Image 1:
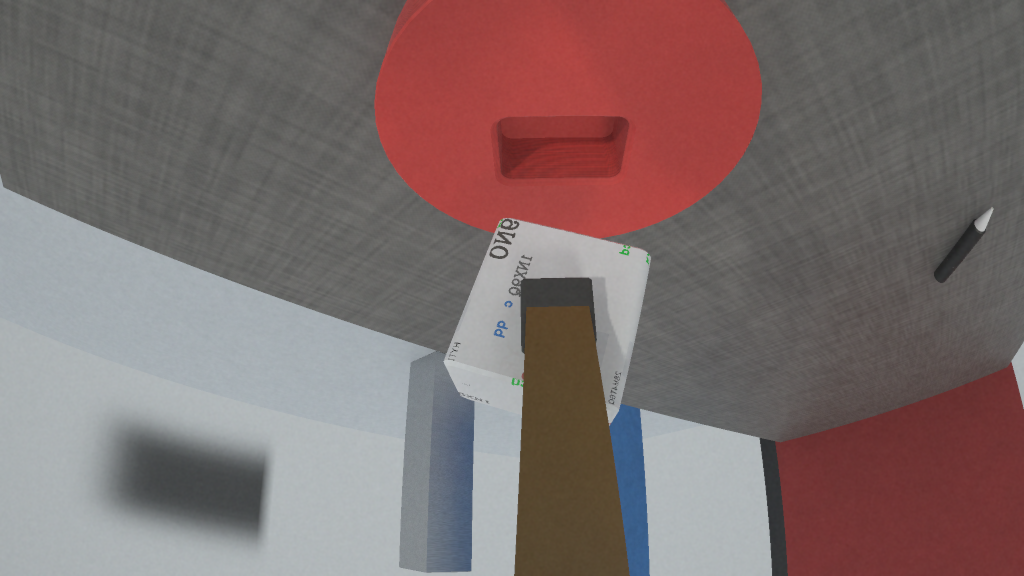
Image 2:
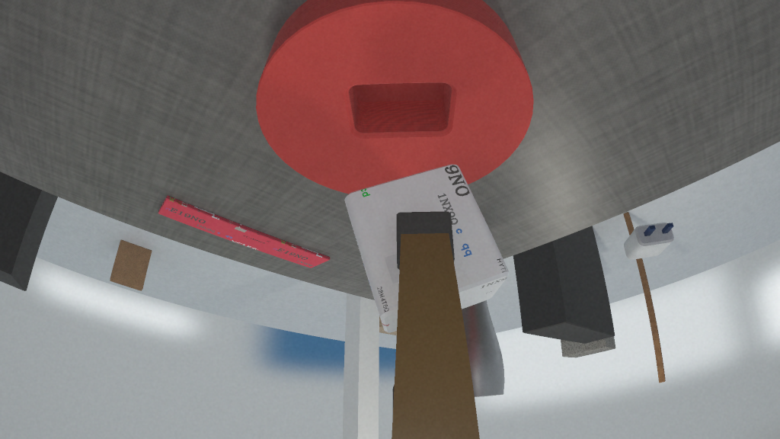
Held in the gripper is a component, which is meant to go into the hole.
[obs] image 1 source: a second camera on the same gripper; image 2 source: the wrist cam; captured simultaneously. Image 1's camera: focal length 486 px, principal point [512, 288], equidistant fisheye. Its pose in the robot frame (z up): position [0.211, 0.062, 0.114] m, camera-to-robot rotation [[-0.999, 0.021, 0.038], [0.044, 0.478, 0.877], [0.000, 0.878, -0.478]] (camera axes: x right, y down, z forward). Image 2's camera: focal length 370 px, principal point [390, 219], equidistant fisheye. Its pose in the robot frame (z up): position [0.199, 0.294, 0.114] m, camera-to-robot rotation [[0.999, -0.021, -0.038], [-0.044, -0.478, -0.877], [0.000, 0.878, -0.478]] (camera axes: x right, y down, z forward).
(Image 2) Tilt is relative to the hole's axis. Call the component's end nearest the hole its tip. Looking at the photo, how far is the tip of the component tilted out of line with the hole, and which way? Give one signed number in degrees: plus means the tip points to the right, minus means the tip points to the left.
-17°
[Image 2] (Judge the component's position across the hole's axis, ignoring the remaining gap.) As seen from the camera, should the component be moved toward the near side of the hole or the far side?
near
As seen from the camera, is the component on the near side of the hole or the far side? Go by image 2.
far
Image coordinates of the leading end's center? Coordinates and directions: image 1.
[572, 260]
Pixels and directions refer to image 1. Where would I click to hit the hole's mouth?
[562, 153]
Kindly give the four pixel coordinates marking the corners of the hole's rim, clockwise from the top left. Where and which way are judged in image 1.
[495, 121], [631, 120], [619, 181], [501, 183]
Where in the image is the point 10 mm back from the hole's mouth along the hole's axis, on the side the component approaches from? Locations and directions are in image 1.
[564, 175]
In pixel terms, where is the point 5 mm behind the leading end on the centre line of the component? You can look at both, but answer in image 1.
[568, 274]
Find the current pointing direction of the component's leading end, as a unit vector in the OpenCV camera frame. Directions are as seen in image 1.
[0.30, -0.84, 0.46]
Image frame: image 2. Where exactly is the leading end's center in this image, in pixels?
[402, 197]
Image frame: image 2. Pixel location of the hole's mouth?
[400, 112]
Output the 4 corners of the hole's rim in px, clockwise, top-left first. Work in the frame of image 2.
[347, 88], [452, 85], [447, 134], [355, 136]
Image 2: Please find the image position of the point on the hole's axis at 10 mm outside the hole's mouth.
[401, 128]
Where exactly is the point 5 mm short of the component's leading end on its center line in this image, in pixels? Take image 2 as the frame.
[407, 209]
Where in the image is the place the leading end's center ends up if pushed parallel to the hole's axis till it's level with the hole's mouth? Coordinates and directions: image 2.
[400, 114]
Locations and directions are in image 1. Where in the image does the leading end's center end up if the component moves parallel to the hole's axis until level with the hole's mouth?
[563, 150]
